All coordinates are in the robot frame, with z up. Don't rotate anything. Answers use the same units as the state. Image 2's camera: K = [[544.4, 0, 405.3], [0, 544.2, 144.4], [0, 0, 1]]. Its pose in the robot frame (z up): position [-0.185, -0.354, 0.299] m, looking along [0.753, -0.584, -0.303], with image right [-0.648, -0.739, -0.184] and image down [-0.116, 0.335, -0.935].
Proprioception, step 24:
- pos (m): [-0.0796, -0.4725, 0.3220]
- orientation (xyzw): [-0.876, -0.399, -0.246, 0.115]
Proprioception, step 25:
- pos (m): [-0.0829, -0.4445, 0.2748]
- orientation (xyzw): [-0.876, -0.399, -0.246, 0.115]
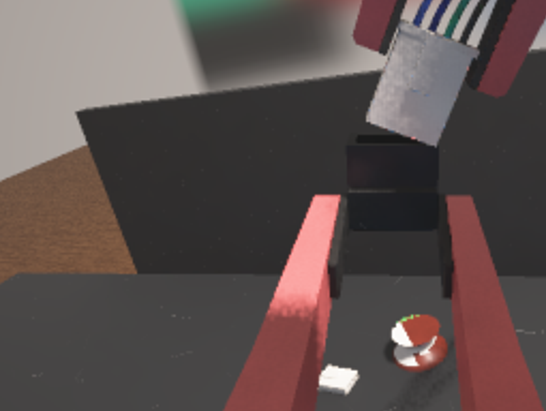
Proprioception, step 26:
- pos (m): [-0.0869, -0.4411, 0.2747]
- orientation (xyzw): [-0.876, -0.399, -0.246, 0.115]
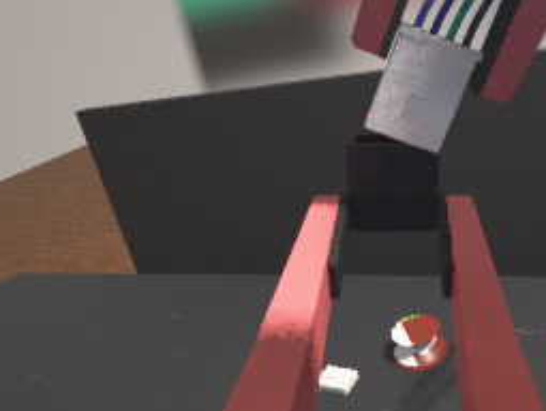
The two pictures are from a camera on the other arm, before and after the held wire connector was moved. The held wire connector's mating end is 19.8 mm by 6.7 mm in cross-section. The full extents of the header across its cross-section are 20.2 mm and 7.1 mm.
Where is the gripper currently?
[-0.0869, -0.4411, 0.2747]
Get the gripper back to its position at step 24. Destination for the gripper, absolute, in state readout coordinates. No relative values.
[-0.0796, -0.4725, 0.3220]
